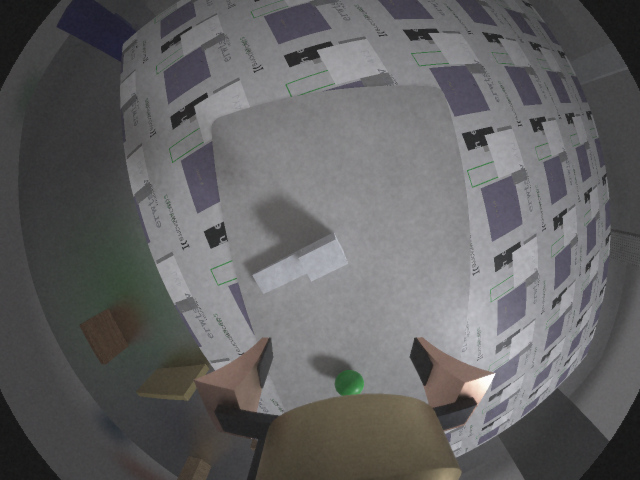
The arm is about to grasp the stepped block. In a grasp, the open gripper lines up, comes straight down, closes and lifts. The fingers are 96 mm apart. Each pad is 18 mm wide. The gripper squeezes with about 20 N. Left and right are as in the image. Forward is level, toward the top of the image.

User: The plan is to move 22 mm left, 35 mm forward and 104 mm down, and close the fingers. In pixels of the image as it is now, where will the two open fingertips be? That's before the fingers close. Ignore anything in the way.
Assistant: (272, 259) and (362, 262)

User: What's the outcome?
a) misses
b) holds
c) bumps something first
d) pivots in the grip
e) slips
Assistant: b
